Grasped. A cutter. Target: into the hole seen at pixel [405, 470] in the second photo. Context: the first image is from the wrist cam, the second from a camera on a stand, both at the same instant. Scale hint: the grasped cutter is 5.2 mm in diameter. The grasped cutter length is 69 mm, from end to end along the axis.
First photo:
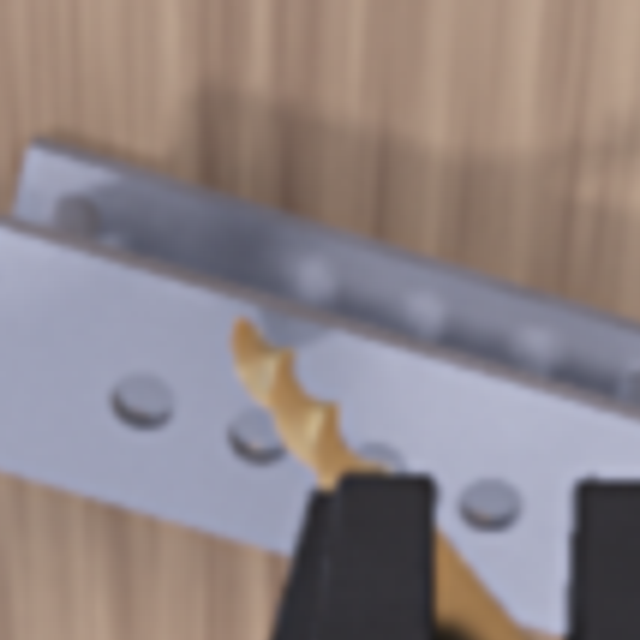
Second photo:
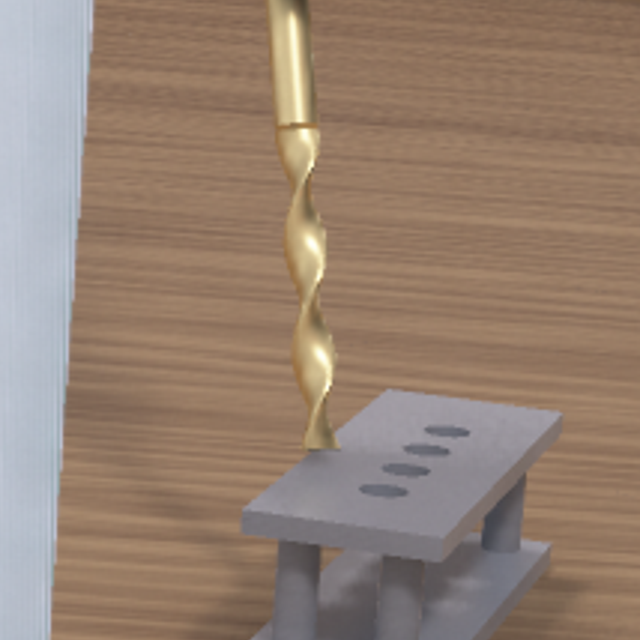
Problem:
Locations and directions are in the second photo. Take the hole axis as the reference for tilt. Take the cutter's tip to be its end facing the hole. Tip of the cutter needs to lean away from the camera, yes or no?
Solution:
Yes
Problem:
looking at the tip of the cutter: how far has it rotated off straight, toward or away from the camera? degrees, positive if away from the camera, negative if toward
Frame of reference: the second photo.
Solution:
-20°
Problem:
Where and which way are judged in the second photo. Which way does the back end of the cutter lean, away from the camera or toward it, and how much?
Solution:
Away from the camera, 20 degrees.
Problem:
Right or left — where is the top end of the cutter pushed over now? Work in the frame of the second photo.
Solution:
It is pushed over to the left.
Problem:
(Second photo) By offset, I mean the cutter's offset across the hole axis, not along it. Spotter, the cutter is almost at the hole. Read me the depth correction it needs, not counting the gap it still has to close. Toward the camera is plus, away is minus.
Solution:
-1.0 mm
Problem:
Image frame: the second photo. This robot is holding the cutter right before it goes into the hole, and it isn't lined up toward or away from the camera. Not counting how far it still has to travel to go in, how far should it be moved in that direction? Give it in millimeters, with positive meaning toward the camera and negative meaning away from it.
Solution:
-1.0 mm
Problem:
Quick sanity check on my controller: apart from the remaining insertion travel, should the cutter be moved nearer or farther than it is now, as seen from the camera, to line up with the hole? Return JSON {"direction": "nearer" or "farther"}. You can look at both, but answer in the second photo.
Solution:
{"direction": "farther"}
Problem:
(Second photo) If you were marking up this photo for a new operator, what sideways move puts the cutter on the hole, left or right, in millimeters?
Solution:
Right, 10.1 mm
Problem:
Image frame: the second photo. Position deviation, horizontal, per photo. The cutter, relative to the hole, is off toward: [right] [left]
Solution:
Left
